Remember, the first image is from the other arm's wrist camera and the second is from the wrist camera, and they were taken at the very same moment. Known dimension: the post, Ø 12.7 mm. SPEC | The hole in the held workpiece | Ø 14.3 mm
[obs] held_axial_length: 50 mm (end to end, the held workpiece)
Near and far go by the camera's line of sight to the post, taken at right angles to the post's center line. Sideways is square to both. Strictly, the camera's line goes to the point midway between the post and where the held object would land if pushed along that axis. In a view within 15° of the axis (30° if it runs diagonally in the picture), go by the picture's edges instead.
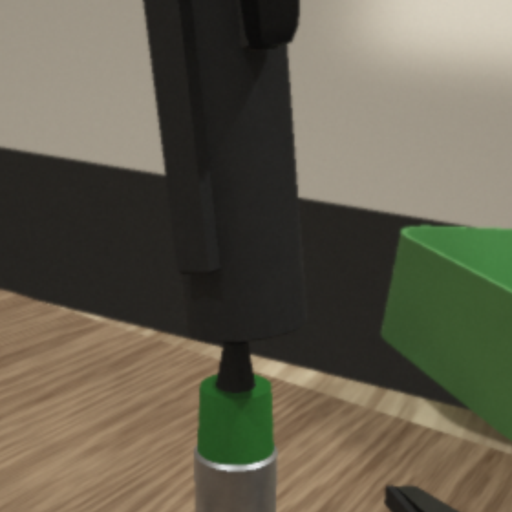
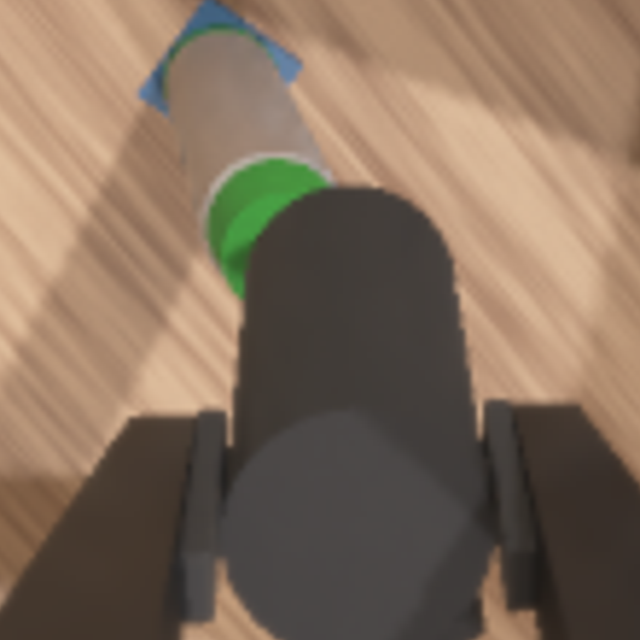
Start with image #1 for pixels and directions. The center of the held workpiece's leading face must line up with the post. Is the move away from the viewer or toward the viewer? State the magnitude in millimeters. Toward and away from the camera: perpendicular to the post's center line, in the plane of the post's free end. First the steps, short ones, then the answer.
Image #1: leading end at [247, 326], post at [235, 340]
Image #2: leading end at [350, 284], post at [294, 277]
Let g be the gap along the axis, d the offset away from image #1's camera, and s the offset to the right in image #1
s ≈ 1.7 mm
In image #1 it looks 2.1 mm out along the axis: 0.95 g + 0.33 d = 2.1
In image #2 it looks 4.1 mm across the axis (right is positive): -0.75 d + 0.66 s = 4.1
Solving: g = 3.6 mm, d = -4.0 mm
So: 4.0 mm away

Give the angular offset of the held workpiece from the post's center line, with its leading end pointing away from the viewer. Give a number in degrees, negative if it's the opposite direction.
-4

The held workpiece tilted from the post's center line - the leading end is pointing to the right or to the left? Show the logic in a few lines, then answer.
Leading end at [247, 326]
30 mm back along its center line: [225, 111]
If it were straight, that would be at [249, 109]
The difference has a component of 23.7 px to the left
At about 7.48 px/mm, that's 23.7 / 7.48 = 3.2 mm
Its rear end leans asin(3.2 / 30) = 6° that way, so its leading end points to the right
So: Right

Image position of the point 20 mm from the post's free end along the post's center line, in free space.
[236, 209]

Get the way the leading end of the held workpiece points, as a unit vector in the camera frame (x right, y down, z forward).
[0.12, 0.93, 0.34]

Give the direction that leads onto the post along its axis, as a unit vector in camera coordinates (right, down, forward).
[0.02, 0.91, 0.42]

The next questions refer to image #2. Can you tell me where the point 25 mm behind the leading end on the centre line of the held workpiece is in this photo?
[353, 394]

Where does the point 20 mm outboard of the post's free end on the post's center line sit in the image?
[319, 342]

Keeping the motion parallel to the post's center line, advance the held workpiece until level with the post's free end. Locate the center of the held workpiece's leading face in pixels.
[345, 274]

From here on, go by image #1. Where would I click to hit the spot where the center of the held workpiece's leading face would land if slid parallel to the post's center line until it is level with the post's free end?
[246, 349]

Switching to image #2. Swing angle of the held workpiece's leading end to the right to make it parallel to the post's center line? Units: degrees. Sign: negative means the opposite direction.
-7
